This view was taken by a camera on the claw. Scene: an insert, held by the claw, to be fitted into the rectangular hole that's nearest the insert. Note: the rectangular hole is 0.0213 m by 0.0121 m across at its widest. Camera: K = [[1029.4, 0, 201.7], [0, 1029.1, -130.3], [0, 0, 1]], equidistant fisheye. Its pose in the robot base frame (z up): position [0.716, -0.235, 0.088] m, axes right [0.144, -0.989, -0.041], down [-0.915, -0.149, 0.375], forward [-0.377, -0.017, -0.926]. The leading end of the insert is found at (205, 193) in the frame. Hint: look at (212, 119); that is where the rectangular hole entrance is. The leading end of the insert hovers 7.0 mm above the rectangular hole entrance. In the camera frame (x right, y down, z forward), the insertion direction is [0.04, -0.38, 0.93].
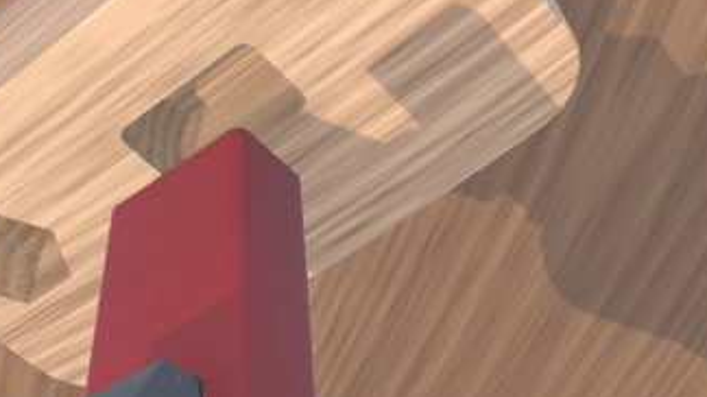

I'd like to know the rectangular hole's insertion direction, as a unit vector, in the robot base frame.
[0.00, 0.00, -1.00]
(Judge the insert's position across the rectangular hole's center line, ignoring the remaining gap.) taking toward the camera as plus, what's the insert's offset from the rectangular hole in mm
-5.9 mm
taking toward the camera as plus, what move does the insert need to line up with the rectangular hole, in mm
+5.9 mm
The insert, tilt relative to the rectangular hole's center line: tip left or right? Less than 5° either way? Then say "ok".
ok
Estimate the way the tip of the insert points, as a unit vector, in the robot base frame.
[0.02, 0.01, -1.00]
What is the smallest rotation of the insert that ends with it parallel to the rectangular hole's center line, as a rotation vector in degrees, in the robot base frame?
[-1, 1, 0]
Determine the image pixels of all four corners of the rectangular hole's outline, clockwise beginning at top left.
(114, 134), (245, 38), (312, 102), (182, 192)
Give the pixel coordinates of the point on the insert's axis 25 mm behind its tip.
(198, 354)
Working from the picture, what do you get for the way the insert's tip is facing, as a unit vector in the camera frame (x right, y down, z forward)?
[0.03, -0.39, 0.92]
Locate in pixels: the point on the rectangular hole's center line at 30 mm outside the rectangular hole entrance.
(202, 297)
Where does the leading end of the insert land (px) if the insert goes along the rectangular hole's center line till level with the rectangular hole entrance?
(207, 157)
